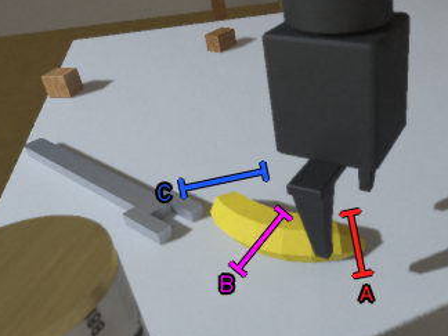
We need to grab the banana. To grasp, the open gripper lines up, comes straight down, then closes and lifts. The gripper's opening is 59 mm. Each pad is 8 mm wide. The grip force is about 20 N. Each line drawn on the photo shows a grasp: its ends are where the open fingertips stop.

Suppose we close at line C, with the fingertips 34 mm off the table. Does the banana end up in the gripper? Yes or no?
No
